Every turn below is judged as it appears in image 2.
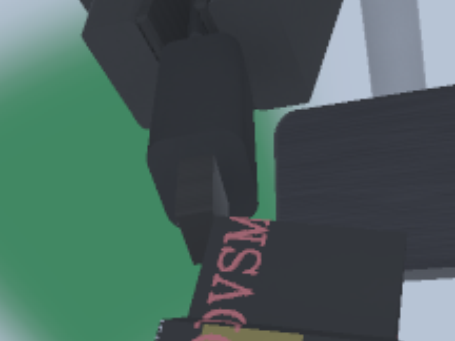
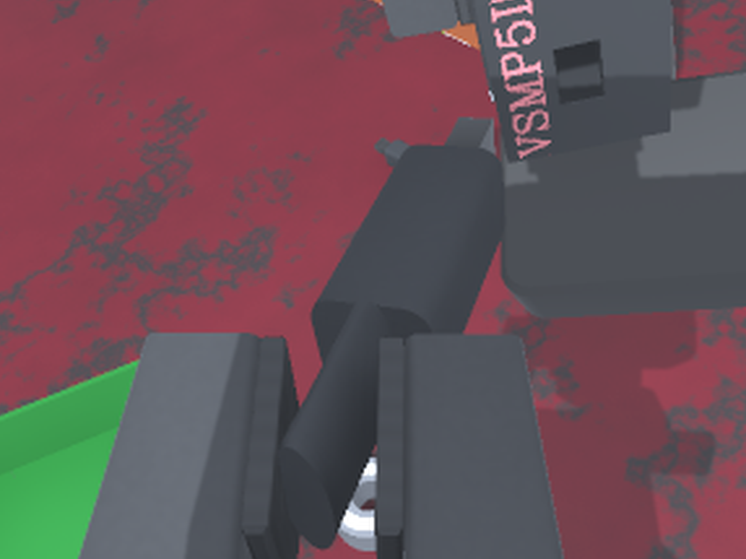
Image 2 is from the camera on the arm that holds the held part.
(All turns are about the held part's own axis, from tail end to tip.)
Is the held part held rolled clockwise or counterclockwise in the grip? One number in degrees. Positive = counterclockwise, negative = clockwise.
7

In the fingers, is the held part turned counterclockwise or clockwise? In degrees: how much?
Counterclockwise, 7°
